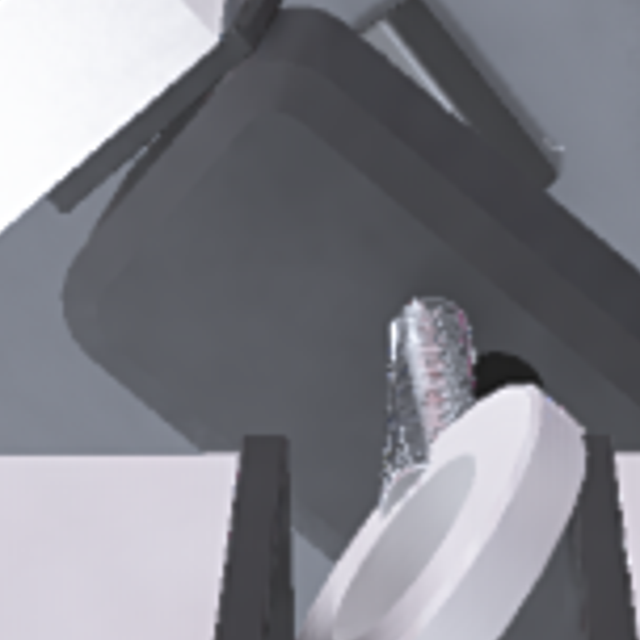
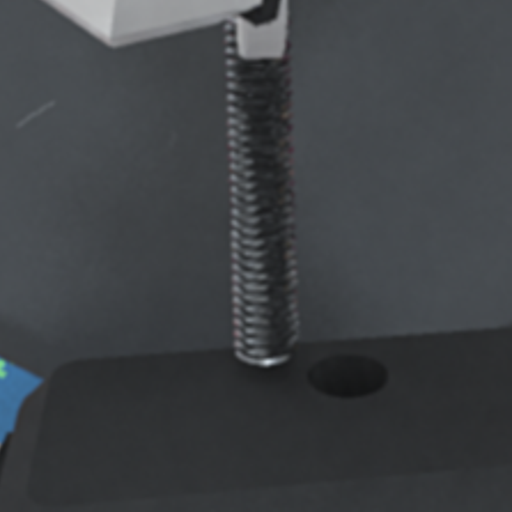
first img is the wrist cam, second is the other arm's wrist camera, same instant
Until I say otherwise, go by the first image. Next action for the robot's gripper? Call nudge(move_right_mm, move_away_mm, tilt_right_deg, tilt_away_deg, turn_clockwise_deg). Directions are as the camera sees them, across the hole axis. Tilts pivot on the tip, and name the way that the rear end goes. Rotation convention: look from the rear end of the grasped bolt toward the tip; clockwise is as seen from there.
nudge(3.1, 4.0, 0, 1, 0)
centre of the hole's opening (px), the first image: (496, 401)
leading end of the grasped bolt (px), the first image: (431, 334)
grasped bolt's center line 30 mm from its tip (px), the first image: (429, 614)
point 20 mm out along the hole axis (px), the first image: (508, 586)
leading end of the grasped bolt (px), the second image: (266, 351)
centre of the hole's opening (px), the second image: (348, 375)
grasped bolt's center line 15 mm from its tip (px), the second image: (260, 120)
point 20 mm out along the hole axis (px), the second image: (346, 65)
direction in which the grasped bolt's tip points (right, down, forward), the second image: [0.01, 0.98, 0.19]
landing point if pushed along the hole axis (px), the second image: (267, 373)
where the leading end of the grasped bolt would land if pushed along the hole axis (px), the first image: (431, 323)
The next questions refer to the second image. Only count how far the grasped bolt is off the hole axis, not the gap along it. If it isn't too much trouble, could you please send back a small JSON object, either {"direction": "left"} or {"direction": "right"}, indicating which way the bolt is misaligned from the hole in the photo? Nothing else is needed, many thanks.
{"direction": "left"}
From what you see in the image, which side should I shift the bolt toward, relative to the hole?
The right
